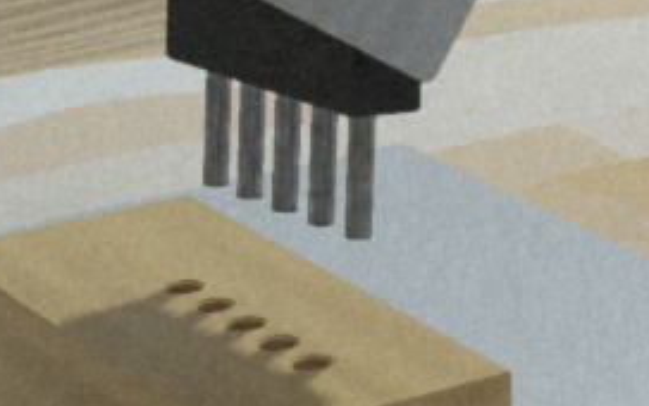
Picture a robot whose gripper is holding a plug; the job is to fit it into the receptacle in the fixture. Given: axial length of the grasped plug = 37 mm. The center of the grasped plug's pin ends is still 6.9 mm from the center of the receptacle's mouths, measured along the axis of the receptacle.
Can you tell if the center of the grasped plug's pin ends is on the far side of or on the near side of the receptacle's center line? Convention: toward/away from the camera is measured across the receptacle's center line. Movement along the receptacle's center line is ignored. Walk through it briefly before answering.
Lower end at (284,210), receptacle at (245,323)
Gap along the axis ≈ 6.9 mm
Pushed straight in, it lands at (289,295)
Its miss has a component of 25.0 px to the far side
Scale that way ≈ 4.53 px/mm
Offset = 25.0 / 4.53 = 5.5 mm
=> far side
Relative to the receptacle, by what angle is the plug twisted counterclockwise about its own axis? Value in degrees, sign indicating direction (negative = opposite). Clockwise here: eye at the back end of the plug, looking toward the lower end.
4
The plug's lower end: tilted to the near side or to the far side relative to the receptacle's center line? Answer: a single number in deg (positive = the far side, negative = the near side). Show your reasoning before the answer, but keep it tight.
If it were straight, the plug would be seen about 72° from end-on
It's seen about 77° from end-on
Its back end leans 77 - 72 = 5° to the far side, so its lower end points to the near side
=> -5
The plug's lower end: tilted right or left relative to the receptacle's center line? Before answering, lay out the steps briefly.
Lower end at (284,210)
10 mm back along its center line: (289,81)
If it were straight, that would be at (278,85)
The difference has a component of 11.2 px right
At about 13.38 px/mm, that's 11.2 / 13.38 = 0.8 mm
Its back end leans asin(0.8 / 10) = 5° that way, so its lower end points left
=> left
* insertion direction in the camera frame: [0.00, 0.96, 0.27]
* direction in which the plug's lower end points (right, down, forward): [-0.06, 0.99, 0.16]
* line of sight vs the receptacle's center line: 70°
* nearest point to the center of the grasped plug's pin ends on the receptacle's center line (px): (240,236)
